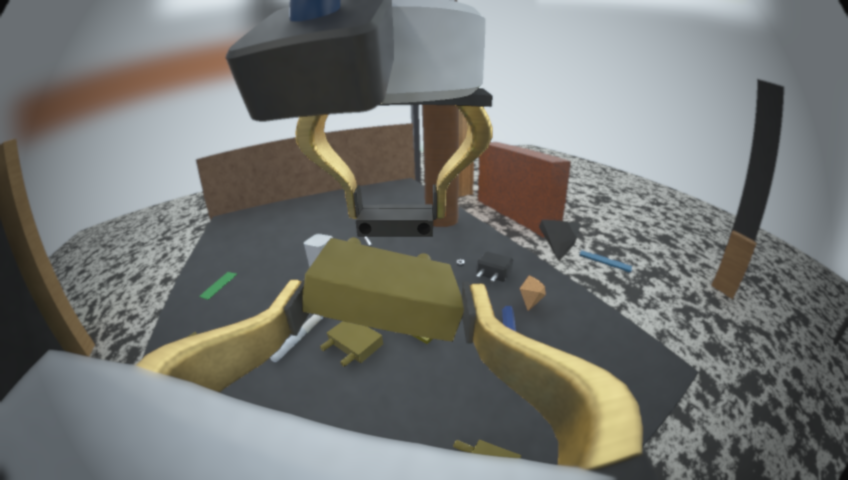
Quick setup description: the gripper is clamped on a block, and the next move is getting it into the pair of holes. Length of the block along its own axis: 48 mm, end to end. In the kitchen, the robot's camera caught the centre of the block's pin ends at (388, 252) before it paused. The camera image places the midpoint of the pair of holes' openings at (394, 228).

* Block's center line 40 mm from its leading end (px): (383, 298)
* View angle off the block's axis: 21 degrees
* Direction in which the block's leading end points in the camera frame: [-0.07, -0.32, 0.94]
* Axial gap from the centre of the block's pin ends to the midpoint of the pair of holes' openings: 28.4 mm
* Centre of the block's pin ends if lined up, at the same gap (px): (387, 256)
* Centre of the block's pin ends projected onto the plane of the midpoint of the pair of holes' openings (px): (395, 224)
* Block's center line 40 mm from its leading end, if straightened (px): (374, 313)

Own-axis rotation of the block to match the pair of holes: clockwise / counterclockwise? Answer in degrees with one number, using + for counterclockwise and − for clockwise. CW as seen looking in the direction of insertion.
15

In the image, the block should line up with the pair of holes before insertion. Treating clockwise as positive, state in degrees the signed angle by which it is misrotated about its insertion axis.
+15°

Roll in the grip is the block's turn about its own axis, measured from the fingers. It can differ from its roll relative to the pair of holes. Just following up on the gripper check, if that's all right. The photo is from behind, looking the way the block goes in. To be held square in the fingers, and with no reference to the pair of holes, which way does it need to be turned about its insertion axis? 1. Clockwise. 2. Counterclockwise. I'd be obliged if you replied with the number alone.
2

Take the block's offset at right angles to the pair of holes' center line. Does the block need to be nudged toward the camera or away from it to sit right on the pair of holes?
Away from it

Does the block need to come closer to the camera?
No.

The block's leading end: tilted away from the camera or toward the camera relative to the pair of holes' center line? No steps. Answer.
Away

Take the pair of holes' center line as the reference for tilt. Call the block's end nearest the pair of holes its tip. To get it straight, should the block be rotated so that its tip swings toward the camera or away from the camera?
Toward the camera

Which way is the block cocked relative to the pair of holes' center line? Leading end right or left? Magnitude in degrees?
Left, 2 degrees
